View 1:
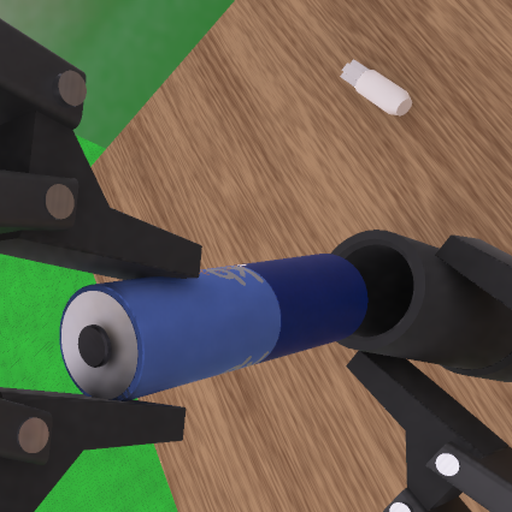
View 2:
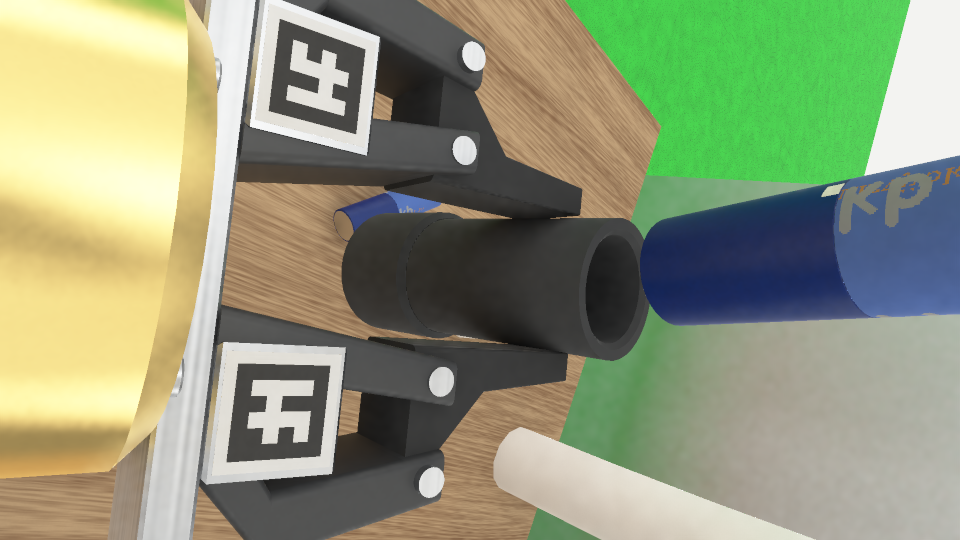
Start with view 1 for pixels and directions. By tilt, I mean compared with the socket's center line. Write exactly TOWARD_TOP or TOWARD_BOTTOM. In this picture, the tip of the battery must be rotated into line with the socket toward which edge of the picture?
TOWARD_BOTTOM
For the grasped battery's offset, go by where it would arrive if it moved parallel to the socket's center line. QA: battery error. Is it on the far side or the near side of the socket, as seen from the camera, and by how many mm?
Far side, 1.3 mm
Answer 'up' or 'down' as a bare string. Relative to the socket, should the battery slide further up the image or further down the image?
up
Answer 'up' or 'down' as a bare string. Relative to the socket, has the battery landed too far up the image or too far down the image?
down
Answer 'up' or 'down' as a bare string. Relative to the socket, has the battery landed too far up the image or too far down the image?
down
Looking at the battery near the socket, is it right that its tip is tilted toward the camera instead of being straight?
No
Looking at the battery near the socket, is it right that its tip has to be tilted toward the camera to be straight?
Yes
